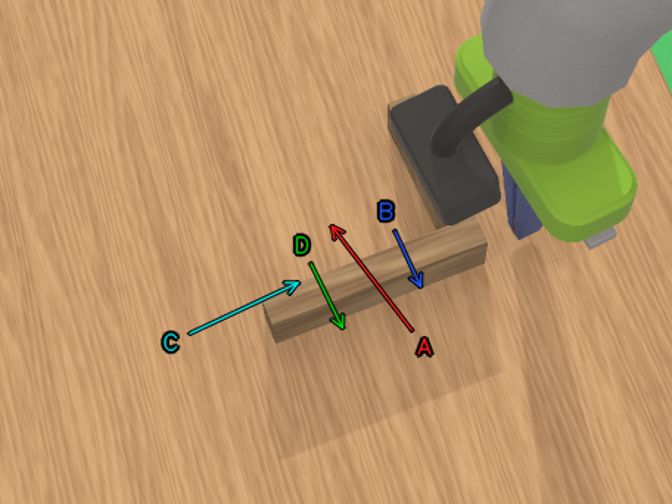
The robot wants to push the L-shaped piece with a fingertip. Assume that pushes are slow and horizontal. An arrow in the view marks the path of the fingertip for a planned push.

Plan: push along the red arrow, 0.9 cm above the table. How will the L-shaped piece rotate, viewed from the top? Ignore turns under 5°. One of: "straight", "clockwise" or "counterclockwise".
clockwise

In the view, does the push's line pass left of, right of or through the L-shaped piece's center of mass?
Left of it

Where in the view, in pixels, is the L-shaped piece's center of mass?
(397, 234)

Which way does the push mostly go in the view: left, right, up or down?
up

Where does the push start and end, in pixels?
From (411, 330) to (332, 226)
